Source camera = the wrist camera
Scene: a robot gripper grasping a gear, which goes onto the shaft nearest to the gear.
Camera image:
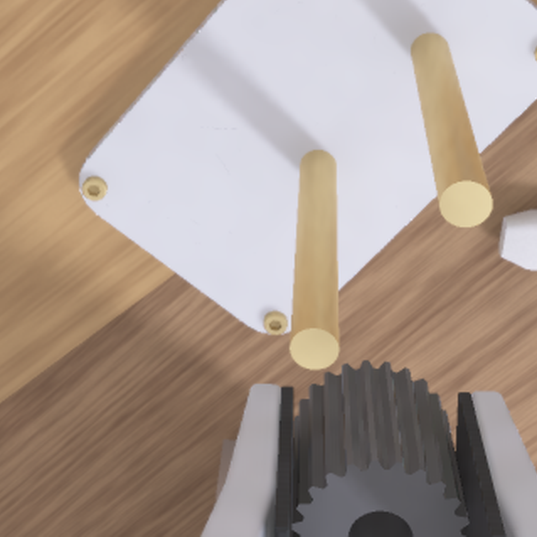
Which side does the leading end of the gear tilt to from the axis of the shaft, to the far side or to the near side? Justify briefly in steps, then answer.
Leading end at [371, 429]
20 mm back along its center line: [378, 519]
If it were straight, that would be at [376, 533]
The difference has a component of 13.0 px to the near side
At about 5.95 px/mm, that's 13.0 / 5.95 = 2.2 mm
Its tail end leans asin(2.2 / 20) = 6° that way, so its leading end points to the far side
=> Far side

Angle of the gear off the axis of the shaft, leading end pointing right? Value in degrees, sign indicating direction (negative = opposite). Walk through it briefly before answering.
Leading end at [371, 429]
20 mm back along its center line: [378, 519]
If it were straight, that would be at [376, 533]
The difference has a component of 2.5 px right
At about 7.62 px/mm, that's 2.5 / 7.62 = 0.3 mm
Its tail end leans asin(0.3 / 20) = 1° that way, so its leading end points left
=> -1

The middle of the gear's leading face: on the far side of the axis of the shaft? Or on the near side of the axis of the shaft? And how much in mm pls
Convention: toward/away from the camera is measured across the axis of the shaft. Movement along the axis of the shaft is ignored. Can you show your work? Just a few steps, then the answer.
Leading end at [371, 429], shaft at [314, 349]
Gap along the axis ≈ 16.9 mm
Pushed straight on, it lands at [367, 358]
Its miss has a component of 8.9 px to the far side
Scale that way ≈ 5.11 px/mm
Offset = 8.9 / 5.11 = 1.7 mm
=> Far side, 1.7 mm
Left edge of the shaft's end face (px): [289, 348]
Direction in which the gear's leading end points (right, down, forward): [0.08, -0.23, 0.97]
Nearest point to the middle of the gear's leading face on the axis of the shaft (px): [312, 418]
